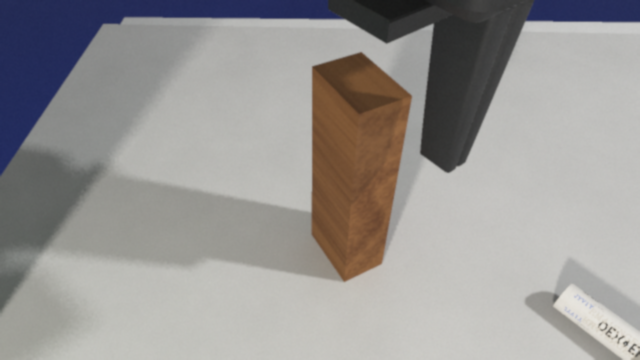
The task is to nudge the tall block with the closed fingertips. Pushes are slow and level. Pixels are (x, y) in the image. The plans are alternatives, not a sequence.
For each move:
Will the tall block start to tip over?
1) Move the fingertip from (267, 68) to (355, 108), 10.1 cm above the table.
Yes
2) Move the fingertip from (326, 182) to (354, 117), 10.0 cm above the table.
Yes
